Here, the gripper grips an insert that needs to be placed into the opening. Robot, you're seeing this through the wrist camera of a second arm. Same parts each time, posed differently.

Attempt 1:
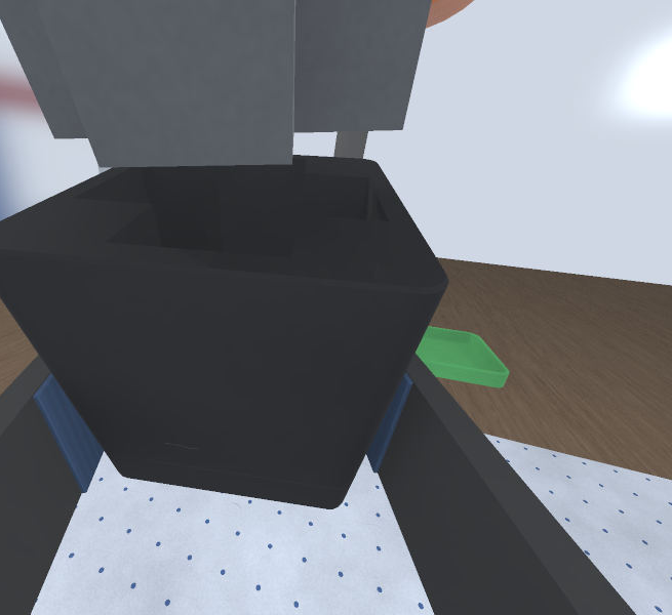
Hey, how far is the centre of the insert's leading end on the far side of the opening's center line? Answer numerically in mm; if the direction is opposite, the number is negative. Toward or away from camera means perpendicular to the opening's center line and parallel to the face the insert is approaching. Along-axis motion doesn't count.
-2.5
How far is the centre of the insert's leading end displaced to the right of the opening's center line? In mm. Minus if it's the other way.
-0.5
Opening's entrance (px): (239, 186)
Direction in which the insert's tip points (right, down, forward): [0.04, 0.75, 0.66]
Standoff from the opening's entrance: 8.5 mm

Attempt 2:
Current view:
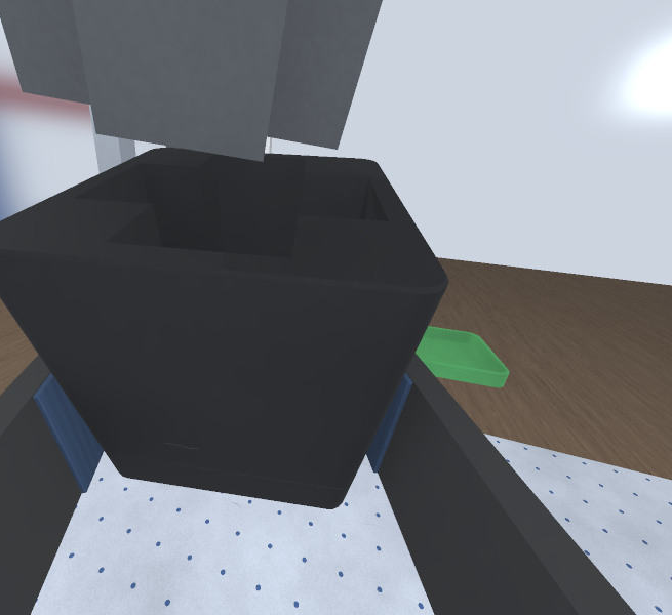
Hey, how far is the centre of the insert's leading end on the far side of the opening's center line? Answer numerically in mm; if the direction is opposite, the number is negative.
4.6
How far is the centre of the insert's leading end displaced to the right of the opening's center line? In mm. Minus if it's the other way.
-4.8
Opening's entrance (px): (239, 186)
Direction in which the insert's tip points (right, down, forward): [-0.18, 0.74, 0.65]
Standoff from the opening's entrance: 8.7 mm

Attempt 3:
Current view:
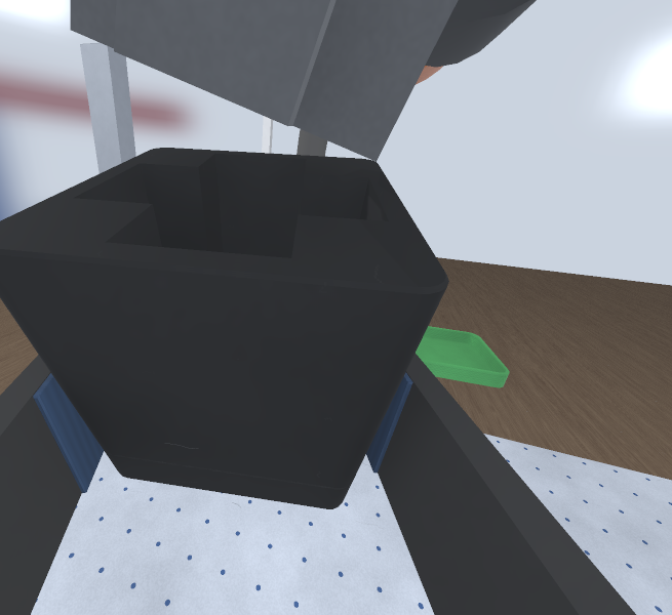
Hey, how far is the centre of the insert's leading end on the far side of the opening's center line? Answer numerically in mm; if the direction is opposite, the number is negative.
3.2
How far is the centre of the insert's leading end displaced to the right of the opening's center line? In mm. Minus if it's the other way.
0.9
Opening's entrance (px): (239, 186)
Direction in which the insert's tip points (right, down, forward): [-0.34, 0.78, 0.52]
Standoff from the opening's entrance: 9.9 mm

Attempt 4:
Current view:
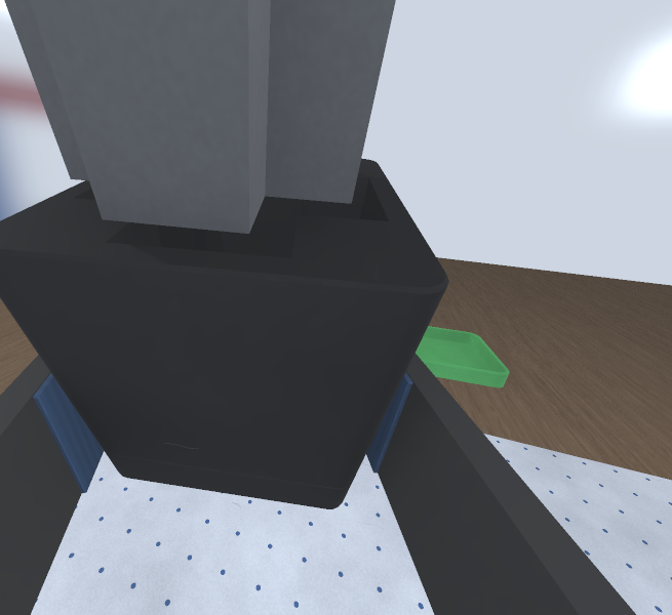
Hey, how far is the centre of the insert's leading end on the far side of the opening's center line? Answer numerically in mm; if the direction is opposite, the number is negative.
1.2
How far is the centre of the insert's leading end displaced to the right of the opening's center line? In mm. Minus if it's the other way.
-2.5
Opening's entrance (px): (239, 186)
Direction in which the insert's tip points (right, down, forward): [-0.04, 0.77, 0.64]
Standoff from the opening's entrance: 1.4 mm

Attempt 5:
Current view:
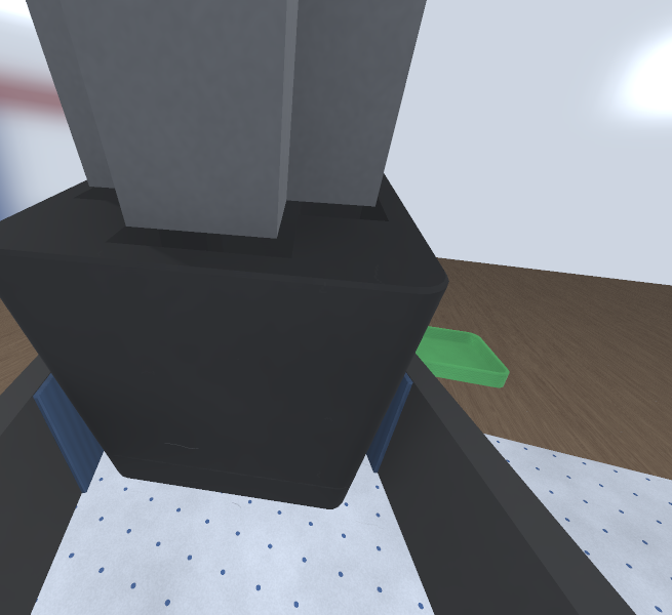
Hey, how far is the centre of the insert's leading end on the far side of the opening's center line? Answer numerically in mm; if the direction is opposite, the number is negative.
0.0
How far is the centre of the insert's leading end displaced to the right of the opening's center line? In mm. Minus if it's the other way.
0.0
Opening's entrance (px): (239, 186)
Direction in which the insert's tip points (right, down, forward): [-0.03, 0.78, 0.63]
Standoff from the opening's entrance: 1.1 mm

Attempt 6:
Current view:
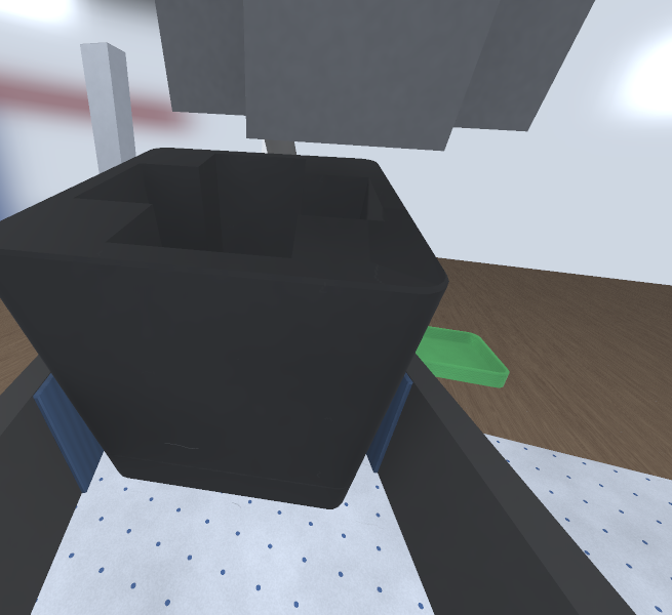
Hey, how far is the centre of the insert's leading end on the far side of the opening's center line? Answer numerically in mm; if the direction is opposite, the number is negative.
-0.8
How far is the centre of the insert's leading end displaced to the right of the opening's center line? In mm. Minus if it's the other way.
12.7
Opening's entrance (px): (239, 186)
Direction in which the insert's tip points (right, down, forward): [-0.03, 0.76, 0.65]
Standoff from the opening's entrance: 9.8 mm

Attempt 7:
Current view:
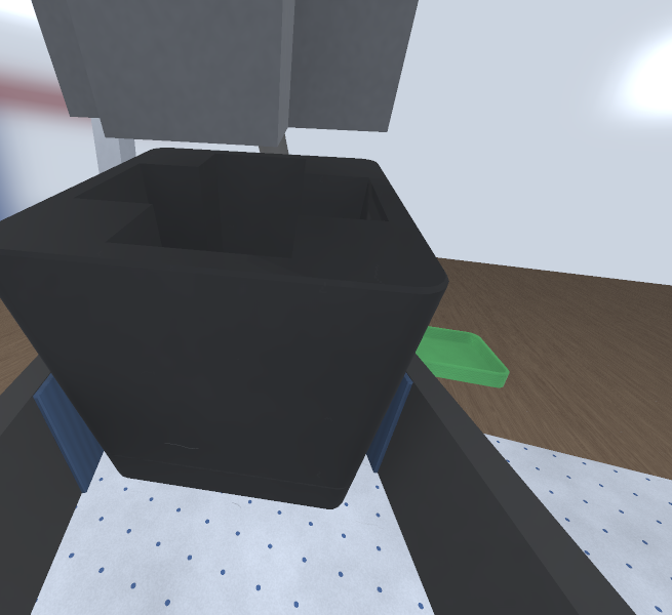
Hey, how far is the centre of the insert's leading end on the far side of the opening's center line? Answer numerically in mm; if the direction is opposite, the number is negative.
1.3
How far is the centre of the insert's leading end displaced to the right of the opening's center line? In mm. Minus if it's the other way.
-0.1
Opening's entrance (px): (239, 186)
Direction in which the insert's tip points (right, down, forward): [-0.03, 0.78, 0.63]
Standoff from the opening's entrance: 8.6 mm
